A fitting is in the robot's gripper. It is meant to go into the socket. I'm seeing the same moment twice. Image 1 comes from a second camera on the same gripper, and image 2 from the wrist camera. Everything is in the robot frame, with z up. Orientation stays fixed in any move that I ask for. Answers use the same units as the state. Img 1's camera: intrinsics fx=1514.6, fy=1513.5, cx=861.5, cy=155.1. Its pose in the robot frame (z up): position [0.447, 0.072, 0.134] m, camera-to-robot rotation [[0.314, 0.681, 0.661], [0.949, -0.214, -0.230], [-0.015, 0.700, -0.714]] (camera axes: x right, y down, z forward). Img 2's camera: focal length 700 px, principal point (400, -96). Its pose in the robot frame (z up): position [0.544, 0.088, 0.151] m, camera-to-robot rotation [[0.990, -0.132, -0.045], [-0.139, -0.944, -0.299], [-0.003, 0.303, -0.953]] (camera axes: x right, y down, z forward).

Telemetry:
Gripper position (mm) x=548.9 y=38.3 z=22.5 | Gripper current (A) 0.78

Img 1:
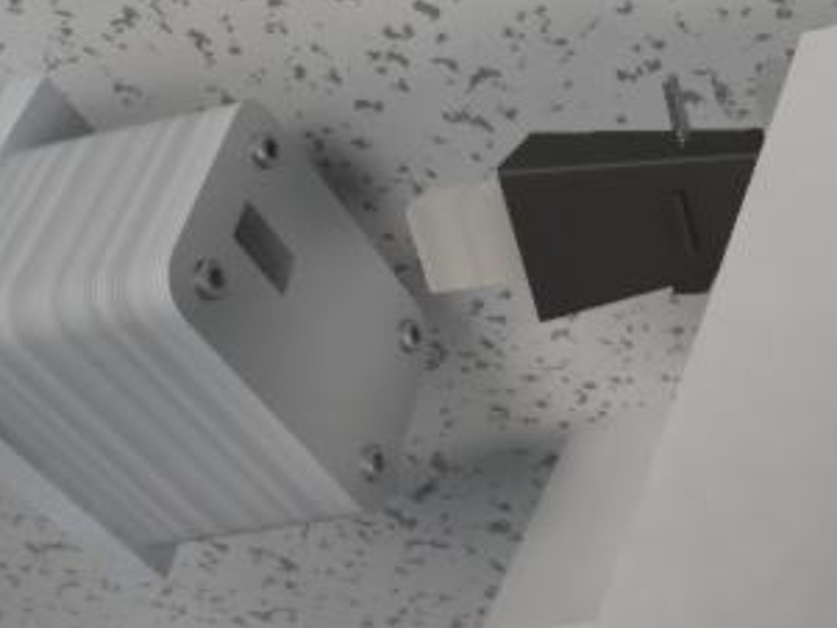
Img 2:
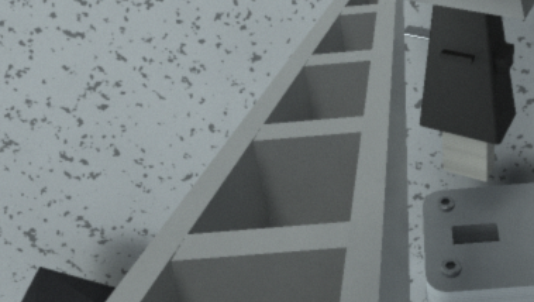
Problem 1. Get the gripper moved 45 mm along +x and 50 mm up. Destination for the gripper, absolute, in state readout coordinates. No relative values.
x=593.9 y=38.3 z=72.5
